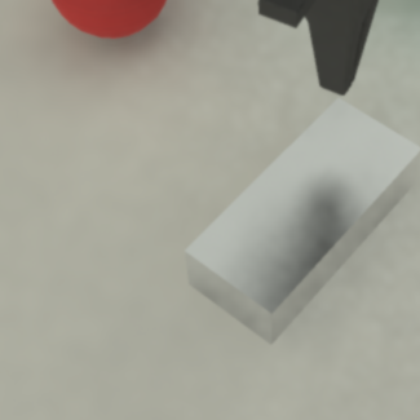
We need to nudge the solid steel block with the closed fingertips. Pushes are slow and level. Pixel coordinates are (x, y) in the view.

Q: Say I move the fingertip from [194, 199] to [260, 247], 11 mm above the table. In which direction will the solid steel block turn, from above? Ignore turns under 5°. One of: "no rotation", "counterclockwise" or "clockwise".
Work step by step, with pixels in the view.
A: In the view, it goes mostly right.
The center of mass is at [306, 216].
The push's line passes below the center of mass.
Pushing right, below the center of mass, turns it counterclockwise.
Answer: counterclockwise
